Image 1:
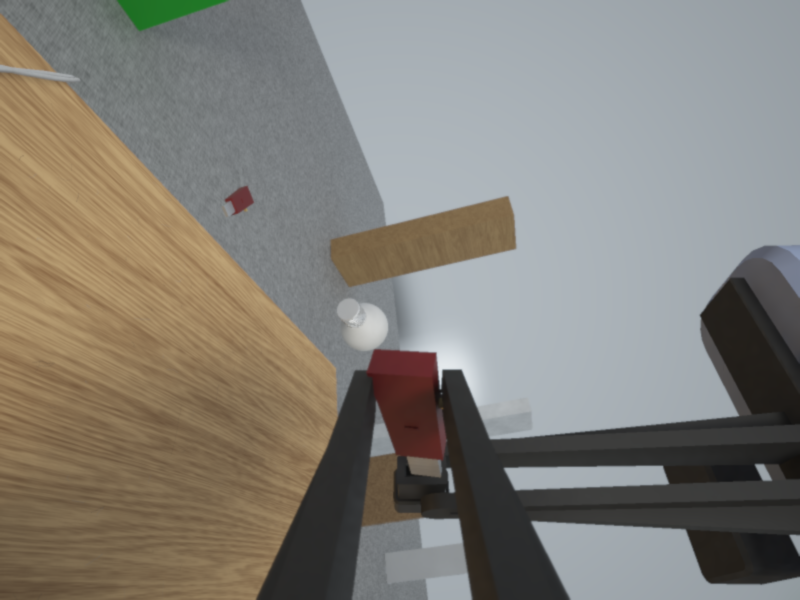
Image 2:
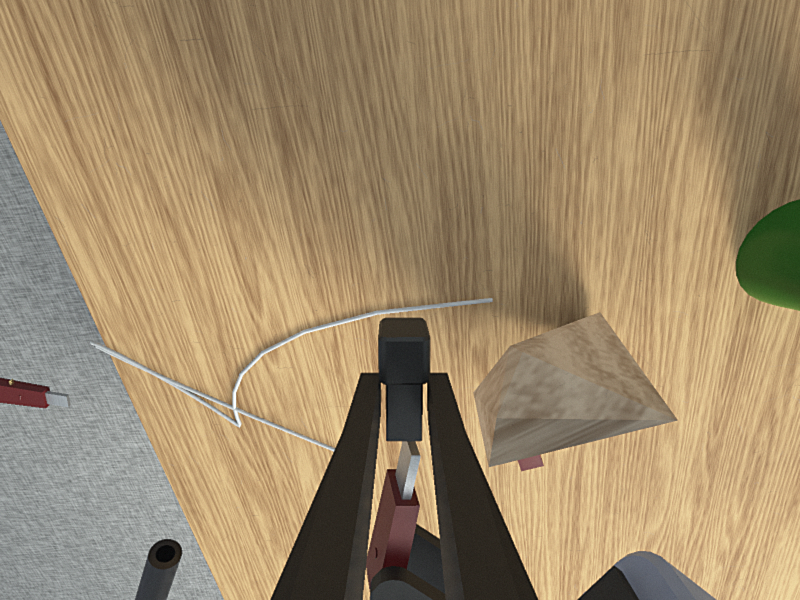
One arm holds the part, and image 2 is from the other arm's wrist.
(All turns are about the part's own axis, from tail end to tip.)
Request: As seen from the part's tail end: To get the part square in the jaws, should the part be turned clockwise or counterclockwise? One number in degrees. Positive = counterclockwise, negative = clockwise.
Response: 12
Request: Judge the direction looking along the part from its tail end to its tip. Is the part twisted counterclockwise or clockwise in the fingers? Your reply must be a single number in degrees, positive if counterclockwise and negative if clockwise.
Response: -12
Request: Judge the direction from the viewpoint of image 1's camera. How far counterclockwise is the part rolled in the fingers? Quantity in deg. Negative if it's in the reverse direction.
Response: -12
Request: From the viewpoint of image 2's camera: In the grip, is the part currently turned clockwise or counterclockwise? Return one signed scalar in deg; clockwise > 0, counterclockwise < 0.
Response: -12
